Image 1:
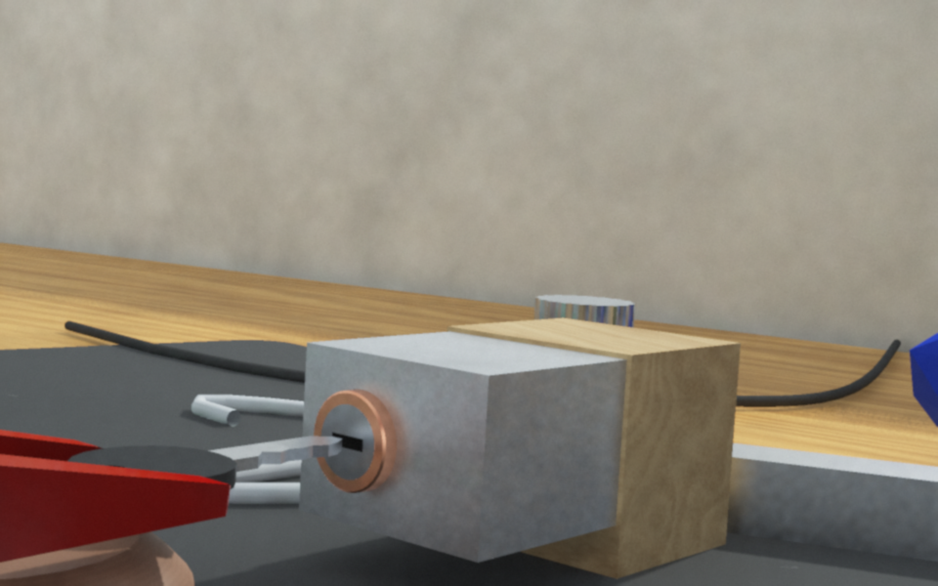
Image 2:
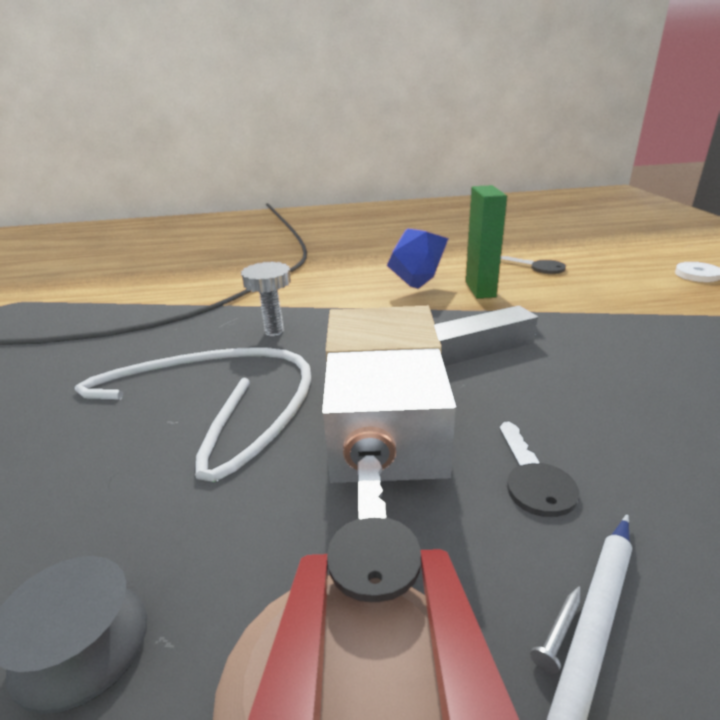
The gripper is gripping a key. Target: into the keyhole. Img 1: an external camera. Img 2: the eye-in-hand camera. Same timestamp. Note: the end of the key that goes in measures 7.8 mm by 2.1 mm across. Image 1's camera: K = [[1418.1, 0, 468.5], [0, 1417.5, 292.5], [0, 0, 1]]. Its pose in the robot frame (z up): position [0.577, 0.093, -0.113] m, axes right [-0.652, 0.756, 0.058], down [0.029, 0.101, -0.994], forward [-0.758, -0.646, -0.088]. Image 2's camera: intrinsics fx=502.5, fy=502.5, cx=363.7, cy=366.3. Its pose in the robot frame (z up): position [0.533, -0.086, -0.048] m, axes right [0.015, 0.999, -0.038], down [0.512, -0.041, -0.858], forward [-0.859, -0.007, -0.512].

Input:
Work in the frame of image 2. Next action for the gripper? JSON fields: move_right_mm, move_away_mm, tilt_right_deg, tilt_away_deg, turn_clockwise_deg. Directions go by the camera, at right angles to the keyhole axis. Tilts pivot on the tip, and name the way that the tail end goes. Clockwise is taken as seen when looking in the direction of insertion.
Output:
{"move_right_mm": 0.0, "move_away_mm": 0.0, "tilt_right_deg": 0, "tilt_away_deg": 0, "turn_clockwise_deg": 0}
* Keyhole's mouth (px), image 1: (347, 442)
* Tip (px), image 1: (337, 443)
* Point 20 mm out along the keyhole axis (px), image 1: (263, 454)
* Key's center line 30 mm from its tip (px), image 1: (205, 463)
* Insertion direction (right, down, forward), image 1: [0.65, -0.03, 0.76]
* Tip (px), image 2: (369, 458)
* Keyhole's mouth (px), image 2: (369, 453)
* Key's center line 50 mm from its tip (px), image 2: (375, 586)
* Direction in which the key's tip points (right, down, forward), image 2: [-0.02, -0.51, 0.86]
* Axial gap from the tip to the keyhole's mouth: 2.5 mm
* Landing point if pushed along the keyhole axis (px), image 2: (369, 453)
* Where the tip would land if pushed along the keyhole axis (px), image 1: (347, 442)
